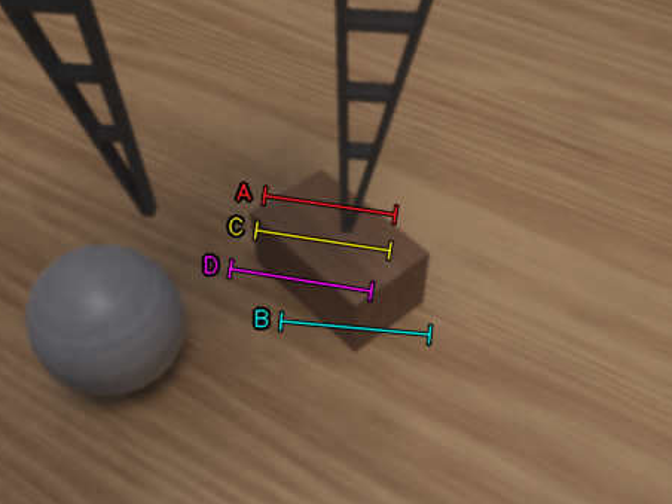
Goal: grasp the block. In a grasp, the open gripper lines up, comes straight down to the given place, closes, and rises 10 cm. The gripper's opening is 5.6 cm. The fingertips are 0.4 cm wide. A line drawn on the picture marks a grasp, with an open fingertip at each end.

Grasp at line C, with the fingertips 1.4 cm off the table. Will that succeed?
No.
